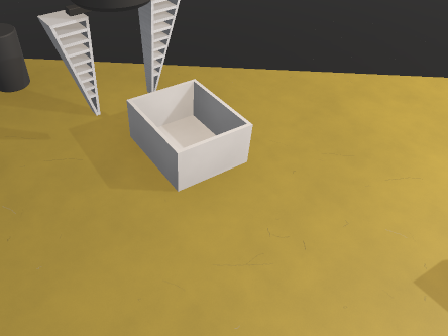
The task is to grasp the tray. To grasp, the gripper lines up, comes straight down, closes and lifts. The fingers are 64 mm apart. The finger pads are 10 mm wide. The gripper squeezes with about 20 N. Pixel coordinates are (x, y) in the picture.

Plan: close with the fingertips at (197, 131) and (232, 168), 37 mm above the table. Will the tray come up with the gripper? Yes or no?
Yes
